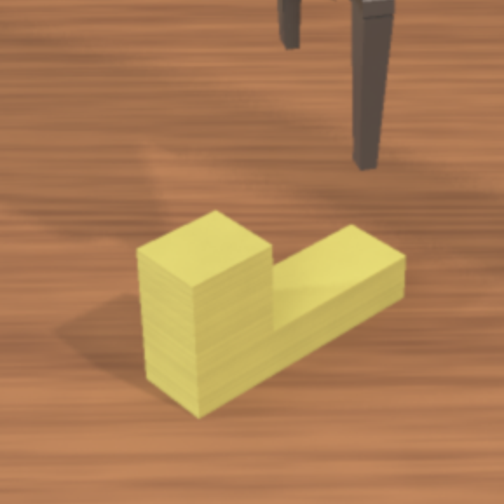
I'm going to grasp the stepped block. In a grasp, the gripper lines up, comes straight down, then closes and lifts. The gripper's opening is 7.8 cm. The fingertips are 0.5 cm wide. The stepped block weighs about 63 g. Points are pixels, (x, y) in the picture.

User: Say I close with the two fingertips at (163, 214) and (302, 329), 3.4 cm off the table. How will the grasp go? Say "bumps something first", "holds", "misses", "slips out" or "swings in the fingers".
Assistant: holds
